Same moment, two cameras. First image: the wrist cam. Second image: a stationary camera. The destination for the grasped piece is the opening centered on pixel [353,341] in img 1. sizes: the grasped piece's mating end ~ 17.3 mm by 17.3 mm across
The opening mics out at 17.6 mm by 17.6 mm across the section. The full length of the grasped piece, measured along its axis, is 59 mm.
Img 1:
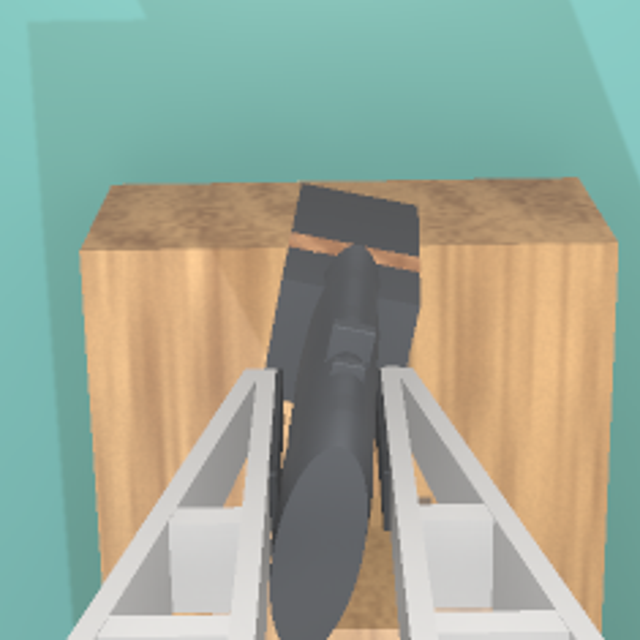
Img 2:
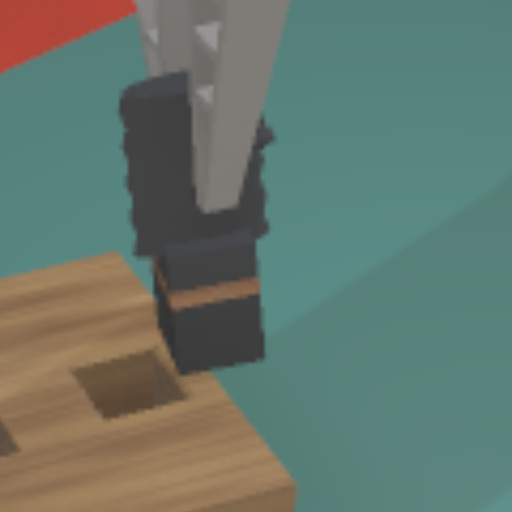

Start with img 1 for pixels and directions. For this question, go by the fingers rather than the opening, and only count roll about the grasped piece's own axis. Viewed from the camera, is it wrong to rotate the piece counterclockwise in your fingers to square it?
No
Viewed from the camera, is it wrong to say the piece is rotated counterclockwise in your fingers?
Yes
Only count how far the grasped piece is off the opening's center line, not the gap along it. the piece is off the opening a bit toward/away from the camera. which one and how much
toward, 17.8 mm
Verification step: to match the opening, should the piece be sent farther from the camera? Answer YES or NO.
YES
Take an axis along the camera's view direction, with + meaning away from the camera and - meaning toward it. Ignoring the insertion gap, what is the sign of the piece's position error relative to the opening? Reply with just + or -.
-
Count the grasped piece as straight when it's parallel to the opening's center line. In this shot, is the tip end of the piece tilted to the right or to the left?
It's tilted to the right.
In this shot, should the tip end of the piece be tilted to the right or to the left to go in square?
It should be tilted to the left.
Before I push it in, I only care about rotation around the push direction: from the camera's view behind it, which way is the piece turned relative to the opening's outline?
Clockwise
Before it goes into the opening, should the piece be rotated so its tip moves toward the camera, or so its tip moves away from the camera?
It should be rotated so its tip moves away from the camera.
